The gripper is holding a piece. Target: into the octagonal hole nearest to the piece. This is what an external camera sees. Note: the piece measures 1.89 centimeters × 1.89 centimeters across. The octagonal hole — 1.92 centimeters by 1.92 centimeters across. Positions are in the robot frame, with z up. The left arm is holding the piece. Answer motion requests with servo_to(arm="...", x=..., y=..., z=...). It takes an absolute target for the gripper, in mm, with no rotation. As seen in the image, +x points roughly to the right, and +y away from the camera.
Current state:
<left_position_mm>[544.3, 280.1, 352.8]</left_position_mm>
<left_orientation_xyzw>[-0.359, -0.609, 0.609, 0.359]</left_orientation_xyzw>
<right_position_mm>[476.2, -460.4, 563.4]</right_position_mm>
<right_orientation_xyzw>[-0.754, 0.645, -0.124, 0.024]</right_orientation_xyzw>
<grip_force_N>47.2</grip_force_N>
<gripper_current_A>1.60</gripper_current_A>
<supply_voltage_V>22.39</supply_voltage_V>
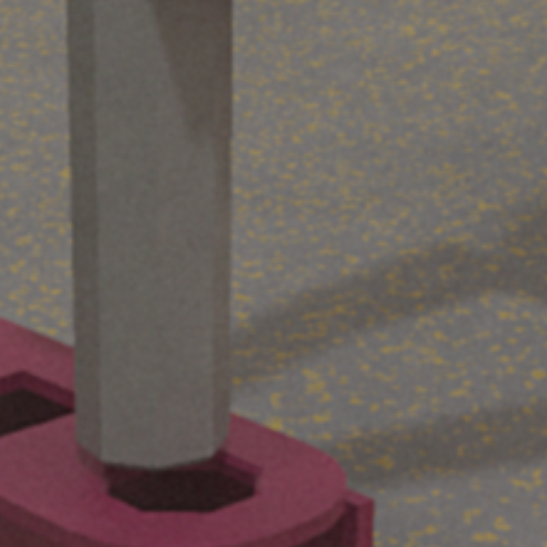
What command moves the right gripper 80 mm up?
servo_to(arm="right", x=476.2, y=-460.4, z=643.4)

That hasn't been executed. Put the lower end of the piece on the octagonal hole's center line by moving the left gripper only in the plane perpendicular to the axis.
servo_to(arm="left", x=547.1, y=273.5, z=352.8)
